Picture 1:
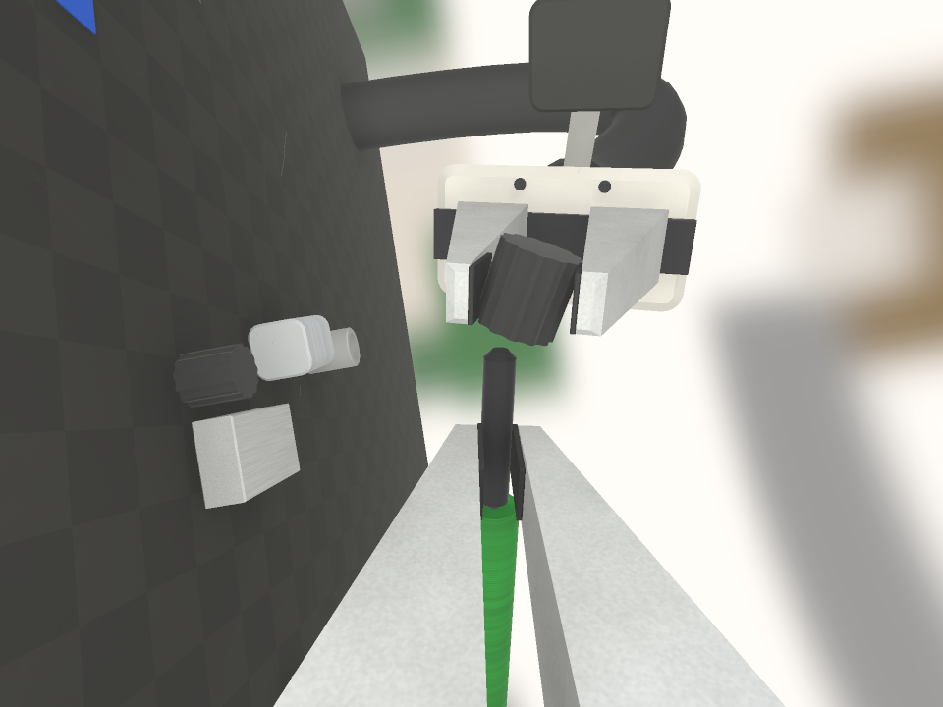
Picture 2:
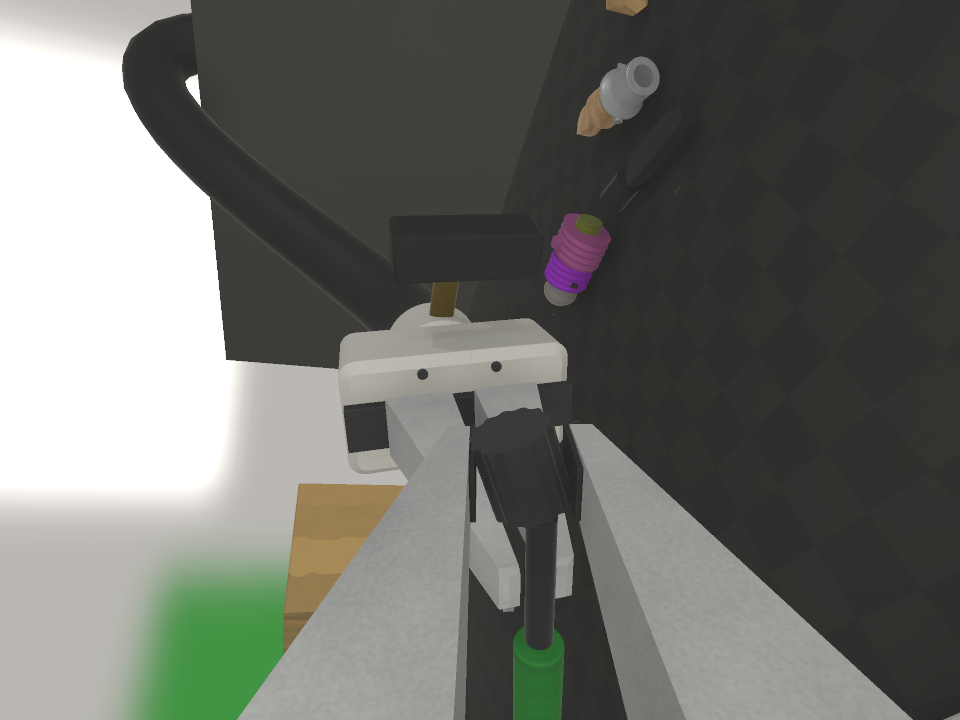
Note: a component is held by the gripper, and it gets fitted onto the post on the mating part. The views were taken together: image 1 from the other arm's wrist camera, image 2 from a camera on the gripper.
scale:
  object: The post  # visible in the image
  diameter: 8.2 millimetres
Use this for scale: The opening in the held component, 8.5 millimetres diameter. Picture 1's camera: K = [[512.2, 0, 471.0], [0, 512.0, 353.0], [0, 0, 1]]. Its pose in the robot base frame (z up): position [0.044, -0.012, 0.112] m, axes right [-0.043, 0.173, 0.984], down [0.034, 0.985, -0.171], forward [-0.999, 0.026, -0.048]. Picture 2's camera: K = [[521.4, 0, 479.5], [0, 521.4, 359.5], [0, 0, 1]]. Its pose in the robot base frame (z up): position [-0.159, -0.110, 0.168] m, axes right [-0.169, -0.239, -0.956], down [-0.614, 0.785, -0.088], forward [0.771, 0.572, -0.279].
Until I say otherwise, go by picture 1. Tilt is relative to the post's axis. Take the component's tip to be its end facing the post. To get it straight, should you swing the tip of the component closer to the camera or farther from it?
closer
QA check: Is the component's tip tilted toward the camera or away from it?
The tip is tilted 2.7° away from the camera.
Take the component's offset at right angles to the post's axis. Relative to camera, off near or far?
Far
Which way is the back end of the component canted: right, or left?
It's canted right.
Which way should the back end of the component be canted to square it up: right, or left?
It should be canted left.
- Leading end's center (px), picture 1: x=514, y=326
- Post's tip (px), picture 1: x=500, y=349
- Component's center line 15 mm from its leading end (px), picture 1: x=534, y=270
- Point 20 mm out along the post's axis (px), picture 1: x=503, y=269
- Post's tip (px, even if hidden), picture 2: x=541, y=509
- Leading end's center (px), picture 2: x=532, y=500
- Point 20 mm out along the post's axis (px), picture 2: x=543, y=440
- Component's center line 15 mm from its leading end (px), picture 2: x=516, y=449
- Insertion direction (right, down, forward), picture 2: [0.02, 0.94, 0.35]
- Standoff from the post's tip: 5.2 mm
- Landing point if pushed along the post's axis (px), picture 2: x=532, y=518
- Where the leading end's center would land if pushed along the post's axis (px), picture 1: x=513, y=346
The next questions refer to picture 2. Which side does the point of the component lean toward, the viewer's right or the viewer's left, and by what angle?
The viewer's right, 16.0°
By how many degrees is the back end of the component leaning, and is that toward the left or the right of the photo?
16.0°, toward the left.
